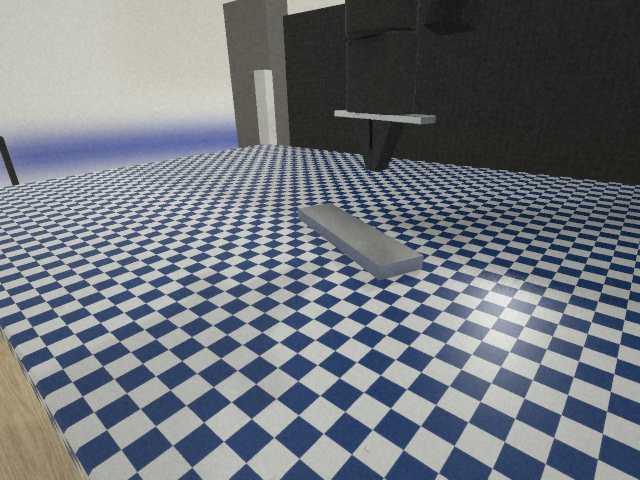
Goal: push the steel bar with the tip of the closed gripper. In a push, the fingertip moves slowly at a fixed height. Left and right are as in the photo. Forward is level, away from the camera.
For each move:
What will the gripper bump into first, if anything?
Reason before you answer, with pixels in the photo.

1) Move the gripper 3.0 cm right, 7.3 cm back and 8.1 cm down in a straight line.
Path of the gripper's tip: (376, 169) to (417, 274)
Height above the table: 6.1 cm to -1.9 cm
After 8.6 cm, a finger hits the table at (414, 246).
Answer: The table
